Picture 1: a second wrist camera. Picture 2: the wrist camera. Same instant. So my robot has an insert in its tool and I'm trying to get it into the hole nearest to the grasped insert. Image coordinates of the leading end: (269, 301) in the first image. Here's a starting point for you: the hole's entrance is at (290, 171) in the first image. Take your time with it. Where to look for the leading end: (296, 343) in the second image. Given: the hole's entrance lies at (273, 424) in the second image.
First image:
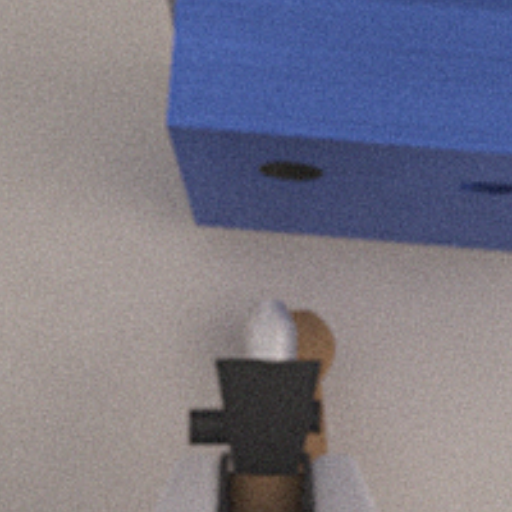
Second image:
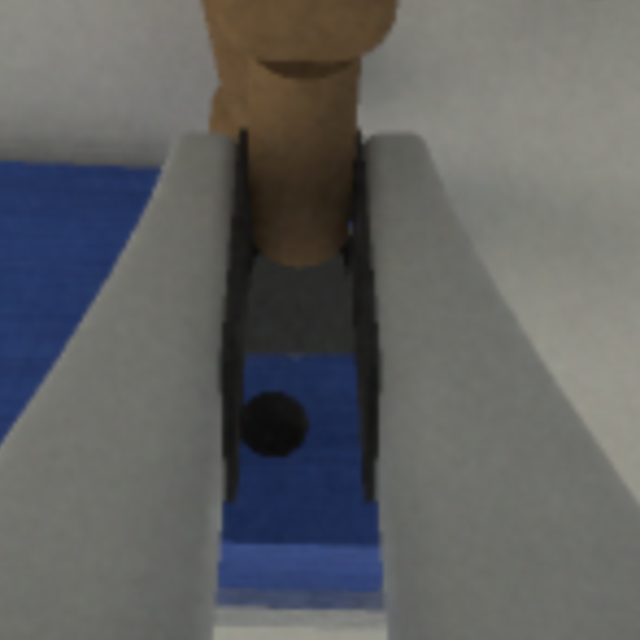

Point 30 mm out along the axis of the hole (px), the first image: (270, 415)
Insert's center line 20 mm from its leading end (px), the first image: (266, 460)
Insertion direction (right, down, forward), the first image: [0.08, -1.00, 0.00]
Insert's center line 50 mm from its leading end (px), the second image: (305, 17)
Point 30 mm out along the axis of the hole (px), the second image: (294, 308)
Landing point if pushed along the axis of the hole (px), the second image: (285, 399)
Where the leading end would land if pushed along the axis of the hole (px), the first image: (279, 177)
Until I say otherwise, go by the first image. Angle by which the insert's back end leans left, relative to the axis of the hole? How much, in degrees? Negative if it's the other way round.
-4
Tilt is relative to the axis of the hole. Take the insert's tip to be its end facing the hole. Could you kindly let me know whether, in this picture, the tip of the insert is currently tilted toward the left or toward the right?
The tip is tilted toward the left.
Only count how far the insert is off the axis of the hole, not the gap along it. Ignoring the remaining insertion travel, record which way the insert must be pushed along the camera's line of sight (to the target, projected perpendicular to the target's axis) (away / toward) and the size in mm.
Toward, 3.0 mm
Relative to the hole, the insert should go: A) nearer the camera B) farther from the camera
A
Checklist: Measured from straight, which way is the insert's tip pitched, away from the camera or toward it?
The tip is pitched 6° toward the camera.
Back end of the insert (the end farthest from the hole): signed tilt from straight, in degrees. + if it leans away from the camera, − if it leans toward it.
6°
